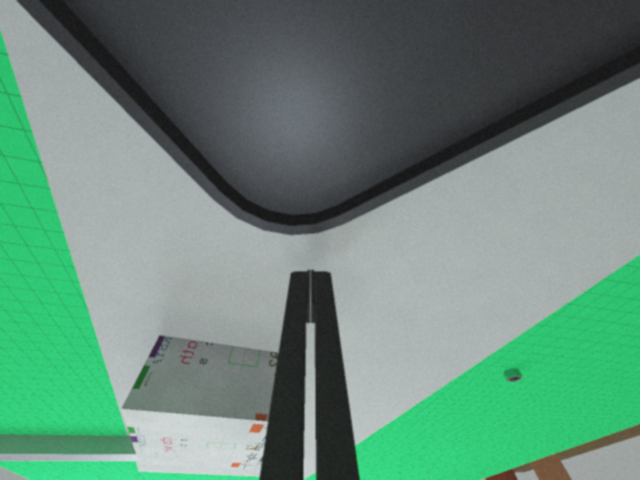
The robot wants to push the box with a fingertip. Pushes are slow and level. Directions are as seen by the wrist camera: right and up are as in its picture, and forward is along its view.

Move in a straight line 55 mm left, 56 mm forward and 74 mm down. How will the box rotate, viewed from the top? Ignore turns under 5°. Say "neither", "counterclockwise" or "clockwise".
neither

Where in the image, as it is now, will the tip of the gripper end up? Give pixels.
(229, 379)

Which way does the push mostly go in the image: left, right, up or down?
down

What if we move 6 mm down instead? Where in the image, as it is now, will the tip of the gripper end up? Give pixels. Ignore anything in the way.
(310, 292)
